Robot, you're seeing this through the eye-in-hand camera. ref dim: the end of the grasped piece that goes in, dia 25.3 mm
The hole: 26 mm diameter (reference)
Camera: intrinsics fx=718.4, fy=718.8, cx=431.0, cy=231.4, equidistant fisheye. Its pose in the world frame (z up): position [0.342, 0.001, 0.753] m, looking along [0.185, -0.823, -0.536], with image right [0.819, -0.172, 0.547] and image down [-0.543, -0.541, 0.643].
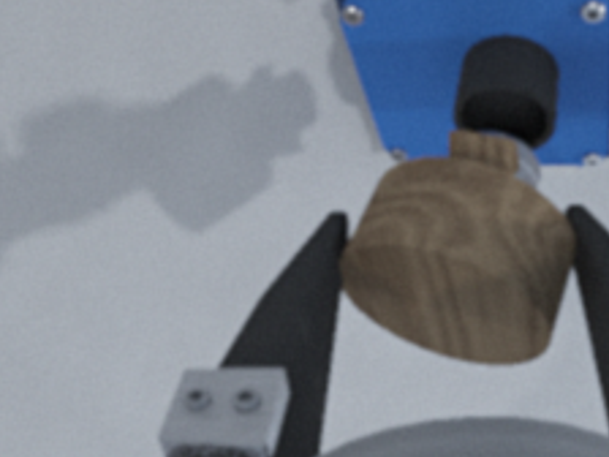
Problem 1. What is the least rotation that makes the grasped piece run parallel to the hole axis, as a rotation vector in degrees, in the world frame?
[2, 10, 2]
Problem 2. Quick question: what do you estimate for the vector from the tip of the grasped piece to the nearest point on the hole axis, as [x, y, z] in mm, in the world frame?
[-0.2, -2.3, -0.2]
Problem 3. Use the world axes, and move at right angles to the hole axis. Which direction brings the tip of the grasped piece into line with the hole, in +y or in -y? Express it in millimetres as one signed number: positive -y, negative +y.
2
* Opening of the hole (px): (504, 121)
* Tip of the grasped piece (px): (498, 161)
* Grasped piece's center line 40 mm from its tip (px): (453, 281)
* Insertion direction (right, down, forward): [0.16, -0.84, 0.52]
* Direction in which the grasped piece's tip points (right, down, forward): [0.33, -0.80, 0.51]
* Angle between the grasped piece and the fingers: 33 degrees
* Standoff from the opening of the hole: 17 mm
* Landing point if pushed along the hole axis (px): (504, 116)
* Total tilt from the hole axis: 10 degrees
